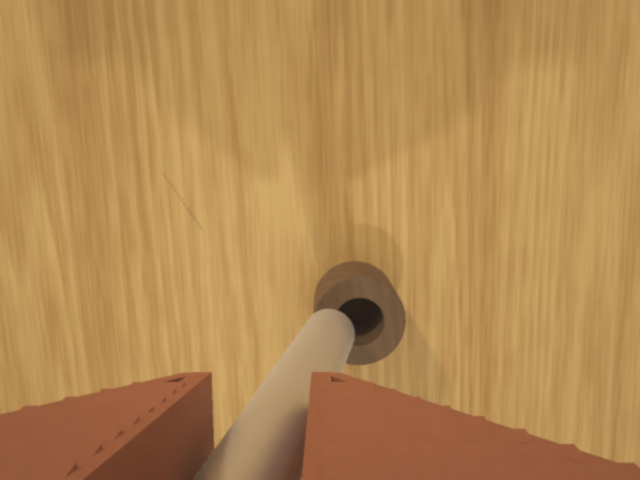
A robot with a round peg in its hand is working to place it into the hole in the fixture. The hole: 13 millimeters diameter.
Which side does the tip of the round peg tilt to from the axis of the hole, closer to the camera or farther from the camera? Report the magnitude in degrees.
2° farther
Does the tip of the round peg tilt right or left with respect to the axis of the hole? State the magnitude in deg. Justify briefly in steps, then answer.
Tip at (329, 333)
50 mm back along its center line: (269, 444)
If it were straight, that would be at (336, 450)
The difference has a component of 65.9 px left
At about 6.78 px/mm, that's 65.9 / 6.78 = 9.7 mm
Its rear end leans asin(9.7 / 50) = 11° that way, so its tip points right
Answer: 11° right
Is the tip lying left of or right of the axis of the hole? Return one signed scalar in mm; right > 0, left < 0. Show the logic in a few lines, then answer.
Tip at (329, 333), hole at (359, 321)
Gap along the axis ≈ 7.6 mm
Pushed straight in, it lands at (329, 323)
Its miss has a component of 30.4 px left
Scale that way ≈ 3.85 px/mm
Offset = 30.4 / 3.85 = 7.9 mm
Answer: -7.9
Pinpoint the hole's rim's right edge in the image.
(384, 318)
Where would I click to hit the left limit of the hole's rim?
(334, 325)
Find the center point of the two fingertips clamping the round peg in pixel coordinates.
(262, 419)
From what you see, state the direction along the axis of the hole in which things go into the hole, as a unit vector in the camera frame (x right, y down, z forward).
[0.00, -0.16, 0.99]
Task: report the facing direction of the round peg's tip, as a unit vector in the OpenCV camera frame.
[0.20, -0.15, 0.97]
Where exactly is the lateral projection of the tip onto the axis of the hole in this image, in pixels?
(361, 331)
